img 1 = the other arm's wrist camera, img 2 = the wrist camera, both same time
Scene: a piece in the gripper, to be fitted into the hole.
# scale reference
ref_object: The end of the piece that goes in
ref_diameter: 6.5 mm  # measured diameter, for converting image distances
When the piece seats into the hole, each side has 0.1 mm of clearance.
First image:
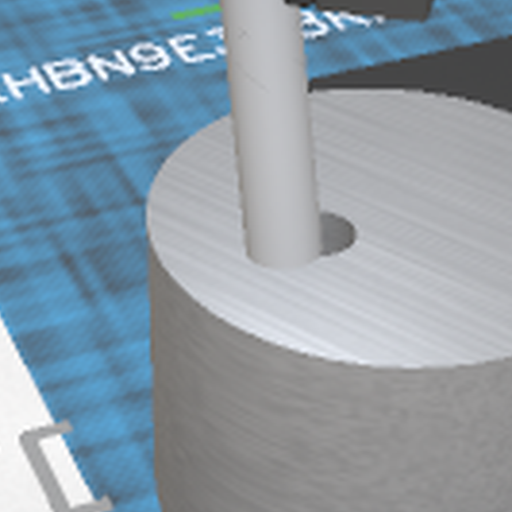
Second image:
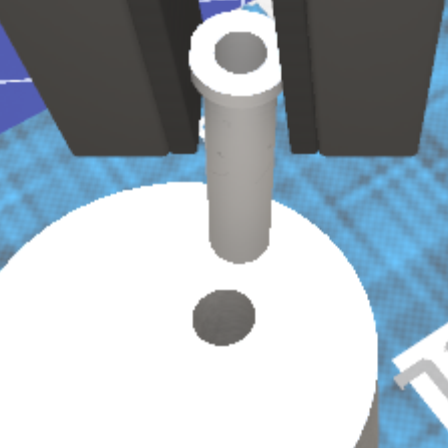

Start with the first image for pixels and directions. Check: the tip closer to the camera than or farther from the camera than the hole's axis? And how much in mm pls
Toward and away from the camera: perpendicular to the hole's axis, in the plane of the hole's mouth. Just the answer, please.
closer, 7.5 mm

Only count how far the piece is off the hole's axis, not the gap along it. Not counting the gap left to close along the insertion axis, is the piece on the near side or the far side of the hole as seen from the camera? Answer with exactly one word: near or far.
near

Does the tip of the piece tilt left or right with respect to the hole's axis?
right

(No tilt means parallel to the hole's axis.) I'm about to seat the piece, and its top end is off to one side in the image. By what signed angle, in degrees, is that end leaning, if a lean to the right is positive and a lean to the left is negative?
-5°

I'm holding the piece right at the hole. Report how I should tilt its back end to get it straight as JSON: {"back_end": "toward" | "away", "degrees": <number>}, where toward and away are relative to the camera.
{"back_end": "toward", "degrees": 4}

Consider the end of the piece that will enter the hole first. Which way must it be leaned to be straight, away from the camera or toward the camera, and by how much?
Away from the camera, 4°
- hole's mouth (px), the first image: (317, 233)
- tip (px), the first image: (284, 249)
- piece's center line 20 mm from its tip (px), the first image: (263, 35)
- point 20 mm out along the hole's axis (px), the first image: (319, 35)
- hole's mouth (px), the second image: (223, 317)
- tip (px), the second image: (239, 236)
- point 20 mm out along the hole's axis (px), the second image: (201, 219)
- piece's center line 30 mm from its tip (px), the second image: (240, 78)
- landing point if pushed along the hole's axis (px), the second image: (242, 252)
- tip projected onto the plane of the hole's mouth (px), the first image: (284, 282)

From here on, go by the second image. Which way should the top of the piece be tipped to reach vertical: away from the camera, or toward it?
away
